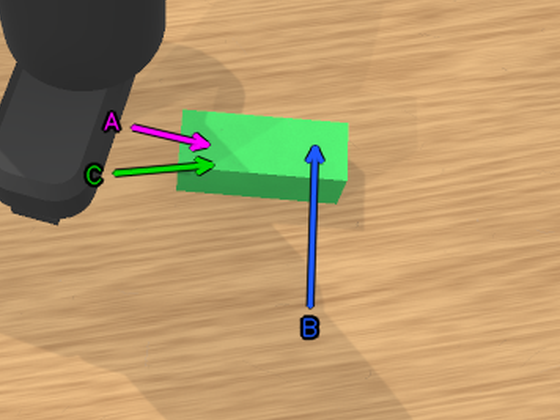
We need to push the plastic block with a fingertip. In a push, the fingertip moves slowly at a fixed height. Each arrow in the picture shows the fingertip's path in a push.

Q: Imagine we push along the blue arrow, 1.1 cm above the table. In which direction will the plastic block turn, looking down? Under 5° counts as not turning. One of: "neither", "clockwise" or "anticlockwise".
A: anticlockwise
